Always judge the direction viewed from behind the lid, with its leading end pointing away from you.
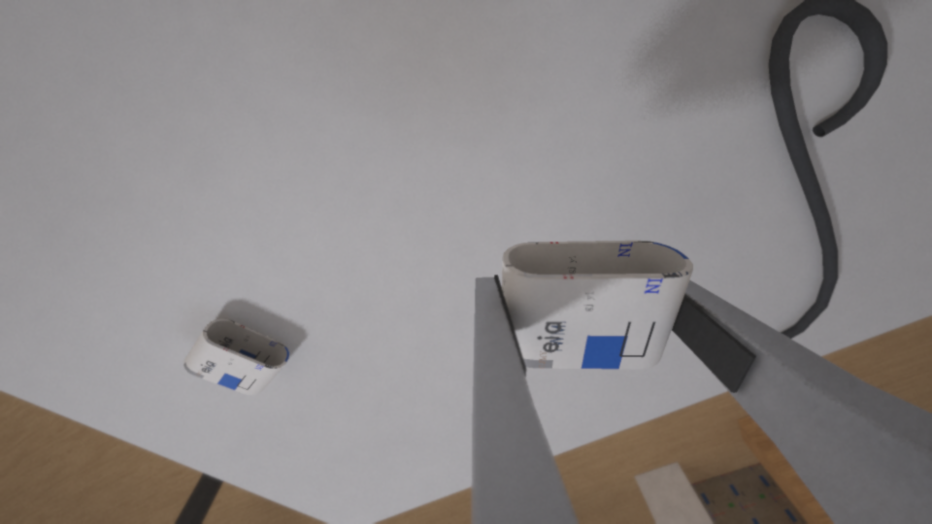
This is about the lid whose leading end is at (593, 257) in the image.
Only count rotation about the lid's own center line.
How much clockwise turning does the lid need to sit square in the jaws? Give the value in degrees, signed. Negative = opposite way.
7
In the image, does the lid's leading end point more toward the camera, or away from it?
toward
